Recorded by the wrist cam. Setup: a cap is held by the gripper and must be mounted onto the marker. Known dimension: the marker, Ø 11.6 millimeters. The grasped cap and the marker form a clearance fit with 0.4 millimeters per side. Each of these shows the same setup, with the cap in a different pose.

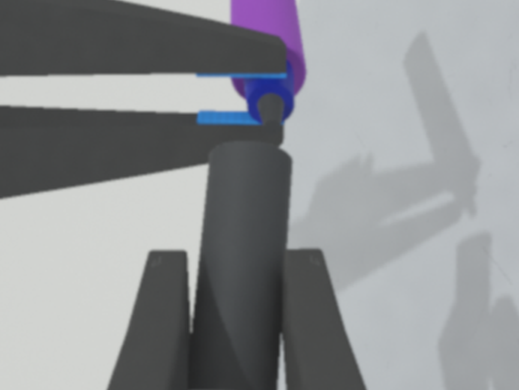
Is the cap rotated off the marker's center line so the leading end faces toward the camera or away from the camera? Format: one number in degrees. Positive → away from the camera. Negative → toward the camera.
-32.6
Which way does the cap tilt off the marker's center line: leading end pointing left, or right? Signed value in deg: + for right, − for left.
+7.1
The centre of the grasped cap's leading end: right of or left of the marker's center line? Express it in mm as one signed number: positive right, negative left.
-4.6
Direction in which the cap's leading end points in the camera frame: [0.08, -0.93, 0.36]

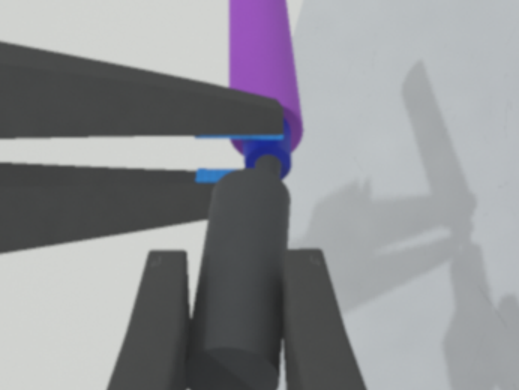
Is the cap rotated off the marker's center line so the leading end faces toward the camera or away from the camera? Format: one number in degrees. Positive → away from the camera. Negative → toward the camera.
-4.1
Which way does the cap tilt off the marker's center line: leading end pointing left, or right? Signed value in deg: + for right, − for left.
+5.7
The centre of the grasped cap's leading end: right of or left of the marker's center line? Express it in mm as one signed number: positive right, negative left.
-3.9
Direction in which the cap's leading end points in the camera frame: [0.08, -0.65, 0.76]

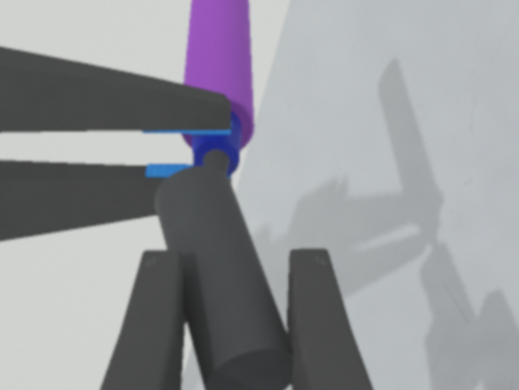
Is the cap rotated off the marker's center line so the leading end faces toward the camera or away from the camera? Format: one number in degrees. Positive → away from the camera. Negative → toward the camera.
-6.7
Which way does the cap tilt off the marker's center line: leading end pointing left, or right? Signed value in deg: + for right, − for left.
-14.7
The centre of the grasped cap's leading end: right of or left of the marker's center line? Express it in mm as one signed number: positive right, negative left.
-4.5
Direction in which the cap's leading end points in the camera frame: [-0.26, -0.67, 0.69]

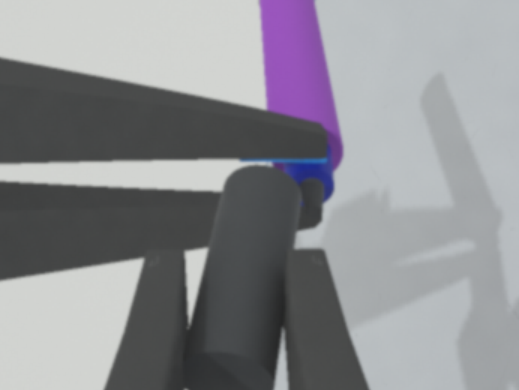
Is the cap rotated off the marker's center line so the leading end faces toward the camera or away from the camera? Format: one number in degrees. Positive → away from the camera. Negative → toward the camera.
-6.4
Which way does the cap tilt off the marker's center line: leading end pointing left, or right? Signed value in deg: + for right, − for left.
+9.9
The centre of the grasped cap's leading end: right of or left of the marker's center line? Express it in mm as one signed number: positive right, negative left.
-10.6
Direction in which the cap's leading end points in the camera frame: [0.14, -0.68, 0.72]

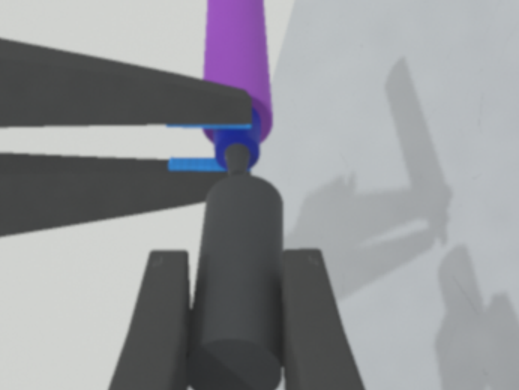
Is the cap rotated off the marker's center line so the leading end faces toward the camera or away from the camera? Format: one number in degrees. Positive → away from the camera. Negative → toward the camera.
+0.1
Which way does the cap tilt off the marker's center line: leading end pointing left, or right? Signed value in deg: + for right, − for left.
+3.2
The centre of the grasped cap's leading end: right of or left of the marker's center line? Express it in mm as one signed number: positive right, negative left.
+1.4
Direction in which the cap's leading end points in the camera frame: [0.03, -0.59, 0.81]

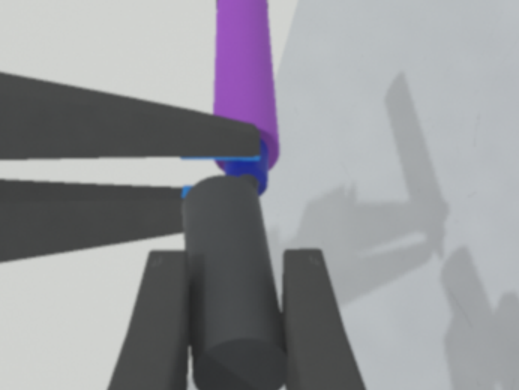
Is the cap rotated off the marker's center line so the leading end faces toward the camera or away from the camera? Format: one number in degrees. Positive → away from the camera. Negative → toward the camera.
+0.5
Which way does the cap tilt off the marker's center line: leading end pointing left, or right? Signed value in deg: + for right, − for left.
-4.7
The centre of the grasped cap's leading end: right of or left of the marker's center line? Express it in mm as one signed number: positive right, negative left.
-5.8
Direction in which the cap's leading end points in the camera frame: [-0.10, -0.59, 0.80]

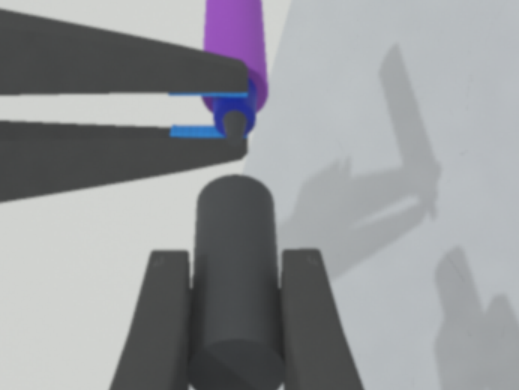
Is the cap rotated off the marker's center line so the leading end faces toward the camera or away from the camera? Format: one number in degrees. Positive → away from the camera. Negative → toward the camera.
0.0
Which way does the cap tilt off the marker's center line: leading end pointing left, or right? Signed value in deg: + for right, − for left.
0.0
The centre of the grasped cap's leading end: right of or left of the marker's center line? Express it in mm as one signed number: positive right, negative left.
0.0
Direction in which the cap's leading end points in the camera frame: [-0.02, -0.59, 0.81]
